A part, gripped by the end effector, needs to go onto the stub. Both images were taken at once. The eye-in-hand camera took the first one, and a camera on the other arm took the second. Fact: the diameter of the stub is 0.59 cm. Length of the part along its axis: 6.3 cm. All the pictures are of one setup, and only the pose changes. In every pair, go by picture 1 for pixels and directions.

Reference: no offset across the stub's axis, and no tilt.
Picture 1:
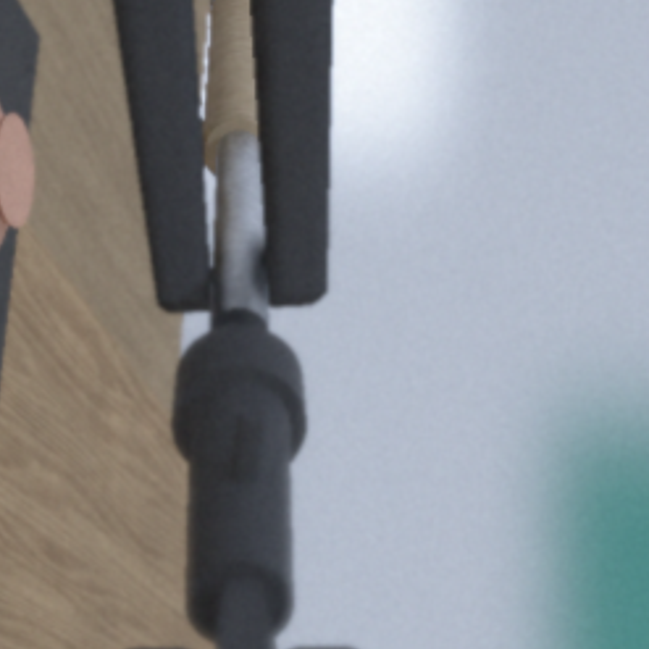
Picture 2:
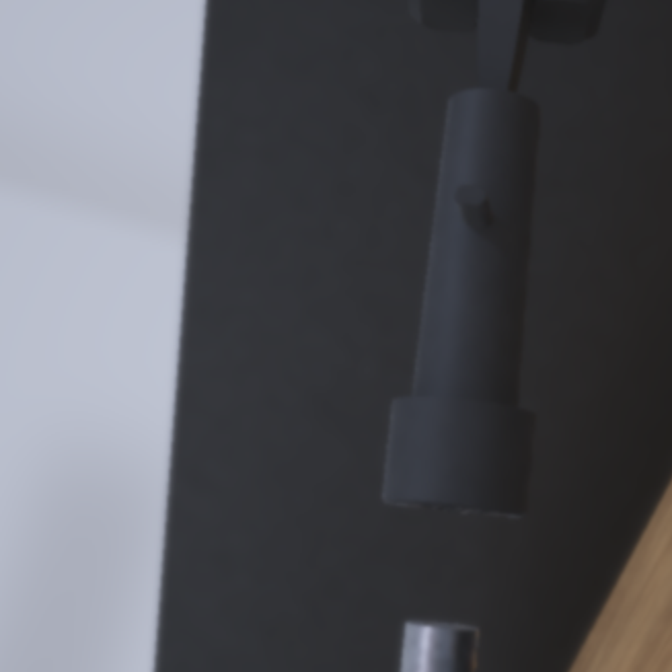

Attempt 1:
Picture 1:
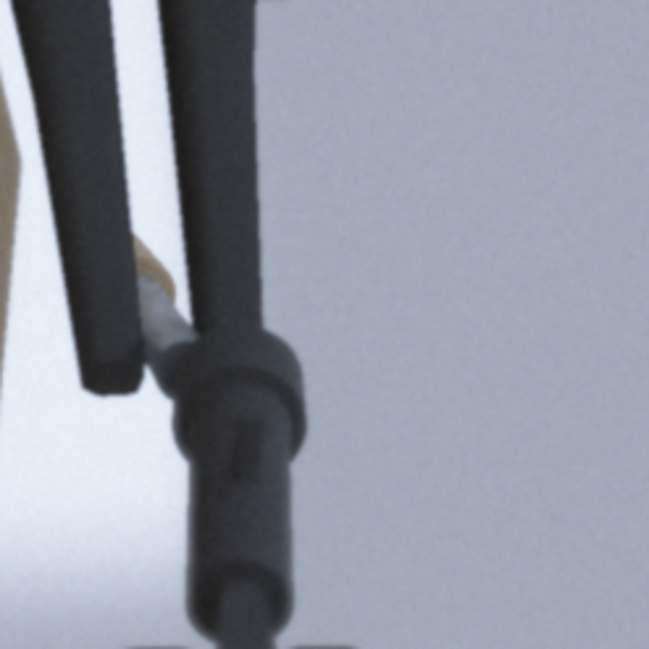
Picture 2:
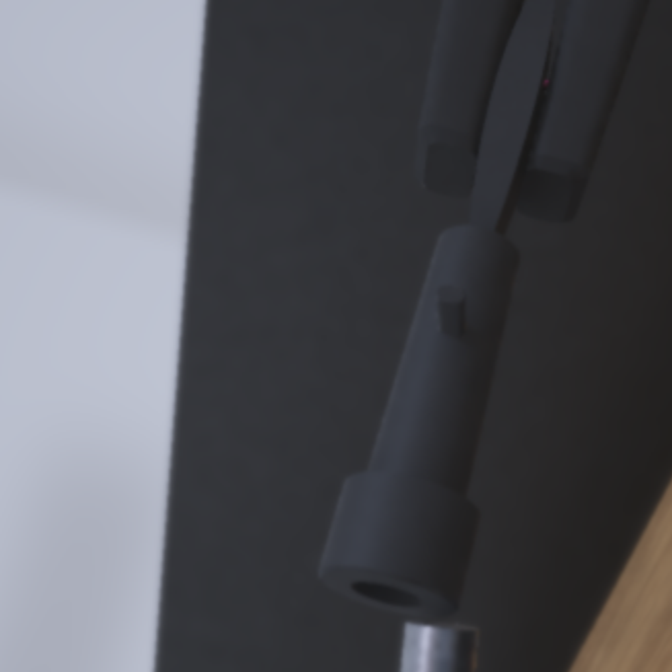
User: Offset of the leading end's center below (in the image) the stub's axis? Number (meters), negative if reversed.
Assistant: 0.0005
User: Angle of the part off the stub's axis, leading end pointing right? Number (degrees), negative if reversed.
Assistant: 8.2
